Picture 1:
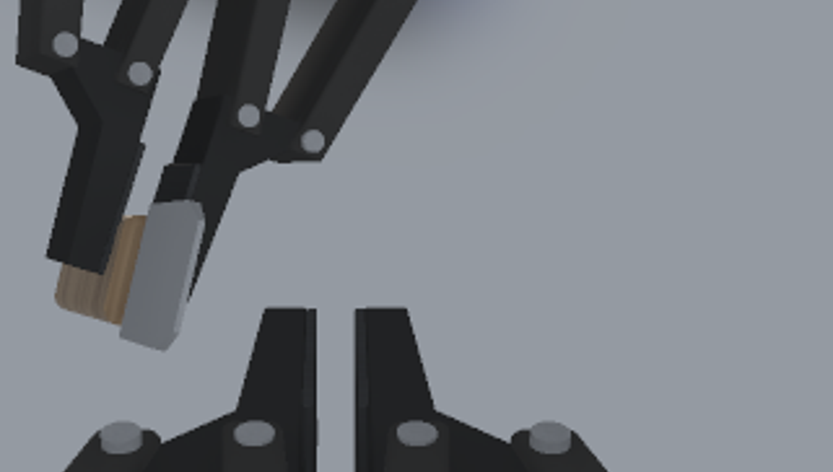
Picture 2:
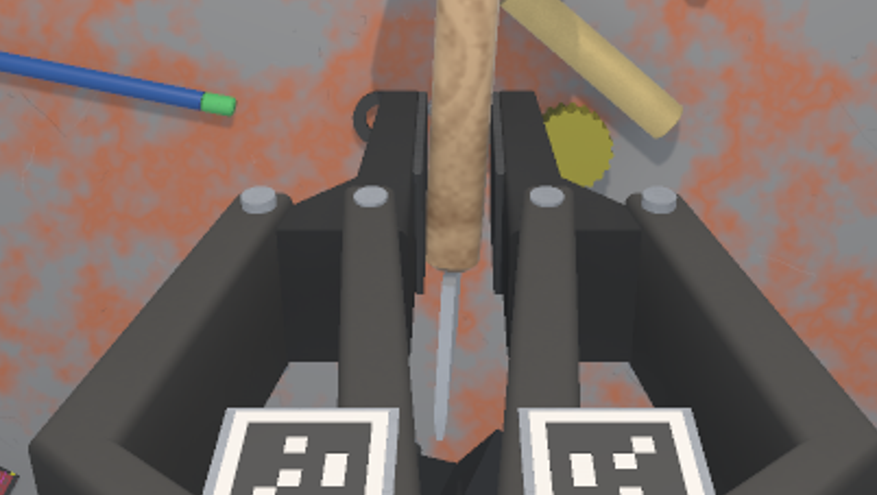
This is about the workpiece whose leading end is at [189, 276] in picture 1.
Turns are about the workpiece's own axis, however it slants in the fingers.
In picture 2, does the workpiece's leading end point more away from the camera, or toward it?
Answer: Away

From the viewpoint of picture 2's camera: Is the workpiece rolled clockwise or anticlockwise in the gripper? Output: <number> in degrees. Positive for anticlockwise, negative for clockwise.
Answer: -4

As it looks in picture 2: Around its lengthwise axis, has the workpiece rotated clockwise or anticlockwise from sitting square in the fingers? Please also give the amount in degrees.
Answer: 4° clockwise

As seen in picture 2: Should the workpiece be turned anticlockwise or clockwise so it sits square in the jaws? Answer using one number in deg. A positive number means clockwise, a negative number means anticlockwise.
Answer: -4
